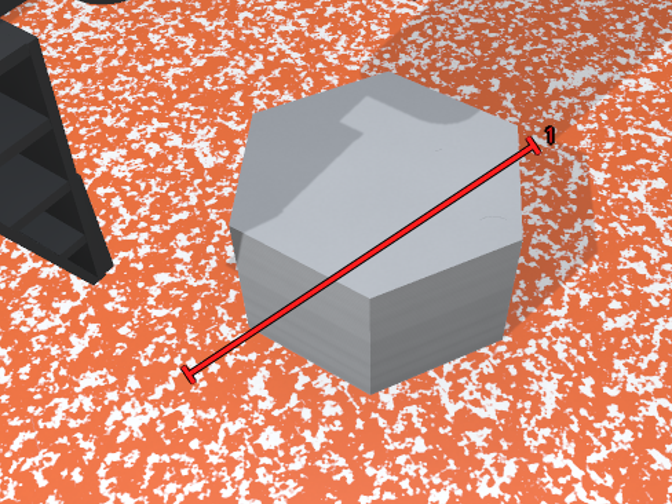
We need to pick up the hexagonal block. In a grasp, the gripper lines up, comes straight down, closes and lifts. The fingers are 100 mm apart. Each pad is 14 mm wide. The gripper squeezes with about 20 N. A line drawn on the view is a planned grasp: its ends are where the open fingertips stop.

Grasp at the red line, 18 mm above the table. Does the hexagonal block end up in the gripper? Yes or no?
Yes
